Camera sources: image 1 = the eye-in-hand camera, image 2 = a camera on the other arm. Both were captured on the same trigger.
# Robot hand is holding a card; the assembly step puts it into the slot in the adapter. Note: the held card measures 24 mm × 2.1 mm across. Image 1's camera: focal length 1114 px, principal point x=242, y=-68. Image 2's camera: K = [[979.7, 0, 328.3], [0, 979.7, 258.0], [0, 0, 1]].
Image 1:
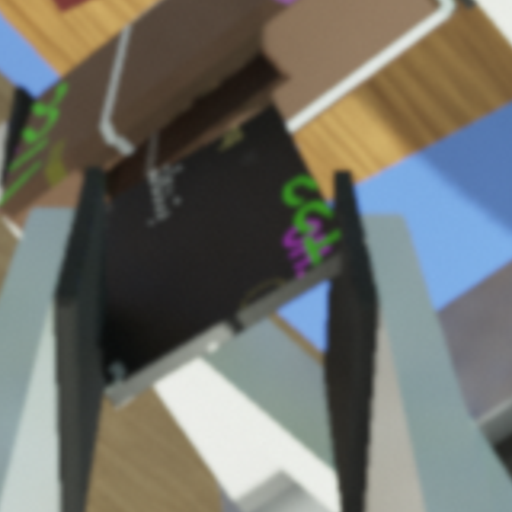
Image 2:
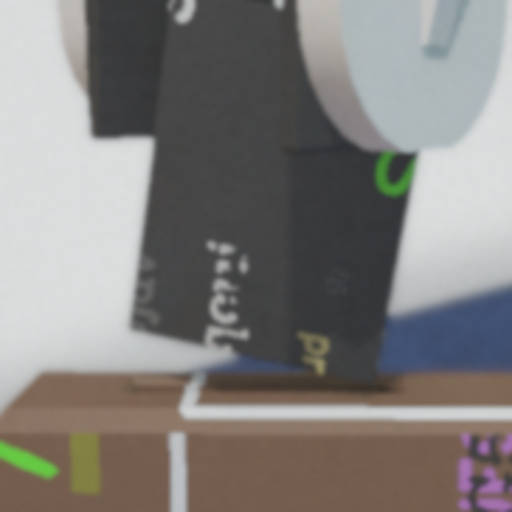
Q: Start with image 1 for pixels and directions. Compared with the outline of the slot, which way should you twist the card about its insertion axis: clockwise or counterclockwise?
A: Twist it counterclockwise.
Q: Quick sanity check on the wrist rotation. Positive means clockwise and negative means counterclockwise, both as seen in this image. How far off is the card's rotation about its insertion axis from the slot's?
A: 10°
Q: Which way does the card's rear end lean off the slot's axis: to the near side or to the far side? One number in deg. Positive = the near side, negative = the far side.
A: 4
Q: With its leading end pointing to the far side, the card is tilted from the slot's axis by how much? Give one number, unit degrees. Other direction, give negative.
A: 4
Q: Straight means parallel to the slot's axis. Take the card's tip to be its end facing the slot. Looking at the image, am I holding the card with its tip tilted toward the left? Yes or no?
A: Yes
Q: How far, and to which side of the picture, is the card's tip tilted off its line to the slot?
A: 9° to the left
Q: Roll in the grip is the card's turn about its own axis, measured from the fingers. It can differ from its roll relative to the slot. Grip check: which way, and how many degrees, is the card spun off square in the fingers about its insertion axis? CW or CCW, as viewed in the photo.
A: CCW 31°
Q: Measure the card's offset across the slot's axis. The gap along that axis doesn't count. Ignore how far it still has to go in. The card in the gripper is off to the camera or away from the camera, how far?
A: Away from the camera, 2.2 mm.
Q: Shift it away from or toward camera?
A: Toward
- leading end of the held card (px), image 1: x=186, y=163
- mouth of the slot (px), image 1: x=186, y=131
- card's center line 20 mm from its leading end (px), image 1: x=212, y=254
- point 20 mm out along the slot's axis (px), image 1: x=178, y=227
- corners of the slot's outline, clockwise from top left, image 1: x=91, y=183, x=262, y=53, x=283, y=77, x=112, y=205
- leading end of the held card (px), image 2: x=251, y=355
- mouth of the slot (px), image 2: x=265, y=384
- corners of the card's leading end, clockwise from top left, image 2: x=127, y=331, x=135, y=325, x=376, y=379, x=373, y=386
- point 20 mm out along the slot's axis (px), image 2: x=265, y=178
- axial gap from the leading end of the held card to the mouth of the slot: 3.4 mm
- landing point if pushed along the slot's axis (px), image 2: x=251, y=390
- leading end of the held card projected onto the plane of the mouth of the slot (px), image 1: x=188, y=148
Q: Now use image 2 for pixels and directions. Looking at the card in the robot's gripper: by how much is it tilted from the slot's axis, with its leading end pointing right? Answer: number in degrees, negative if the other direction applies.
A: -9
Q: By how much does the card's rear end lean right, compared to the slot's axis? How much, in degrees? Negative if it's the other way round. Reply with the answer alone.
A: 9
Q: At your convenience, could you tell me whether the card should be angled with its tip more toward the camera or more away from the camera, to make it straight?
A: Toward
